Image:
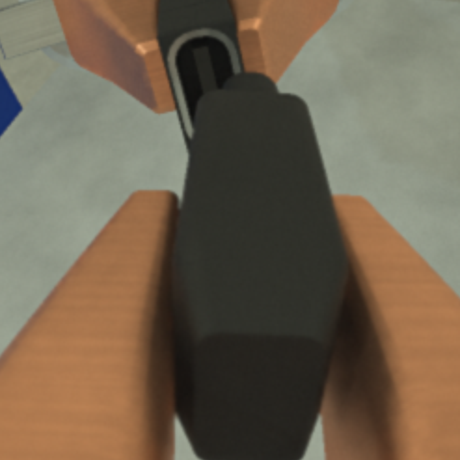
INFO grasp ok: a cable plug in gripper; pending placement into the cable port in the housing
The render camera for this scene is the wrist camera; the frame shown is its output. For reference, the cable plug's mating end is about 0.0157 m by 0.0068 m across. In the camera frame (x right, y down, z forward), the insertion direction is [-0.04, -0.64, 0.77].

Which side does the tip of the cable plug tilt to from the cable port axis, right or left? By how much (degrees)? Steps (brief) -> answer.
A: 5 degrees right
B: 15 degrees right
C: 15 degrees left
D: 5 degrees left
Tip at [247, 132]
30 mm back along its center line: [252, 275]
If it were straight, that would be at [283, 288]
The difference has a component of 28.9 px left
At about 12.18 px/mm, that's 28.9 / 12.18 = 2.4 mm
Its back end leans asin(2.4 / 30) = 5° that way, so its tip points right
So: A
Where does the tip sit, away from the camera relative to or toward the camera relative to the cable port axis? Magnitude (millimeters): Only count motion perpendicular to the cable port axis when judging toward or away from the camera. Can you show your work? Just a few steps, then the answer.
Tip at [247, 132], cable port at [210, 91]
Gap along the axis ≈ 13.4 mm
Pushed straight in, it lands at [238, 91]
Its miss has a component of 5.8 px away from the camera
Scale that way ≈ 6.59 px/mm
Offset = 5.8 / 6.59 = 0.9 mm
So: away, 0.9 mm
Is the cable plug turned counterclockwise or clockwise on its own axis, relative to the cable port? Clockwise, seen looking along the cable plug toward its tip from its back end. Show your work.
Across its tip, its midline runs from [219, 131] to [276, 133]
Matched to the cable port, that would run from [220, 137] to [275, 127]
So it's rolled about 14° clockwise
So: clockwise
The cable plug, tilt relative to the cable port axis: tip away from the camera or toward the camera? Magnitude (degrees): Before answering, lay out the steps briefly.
If it were straight, the cable plug would be seen about 26° from end-on
It's seen about 23° from end-on
Its back end leans 26 - 23 = 3° toward the camera, so its tip points away from the camera
So: away, 3 degrees
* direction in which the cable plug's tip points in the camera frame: [0.05, -0.61, 0.79]
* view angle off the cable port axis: 22 degrees
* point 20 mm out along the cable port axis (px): [219, 156]
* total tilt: 6 degrees
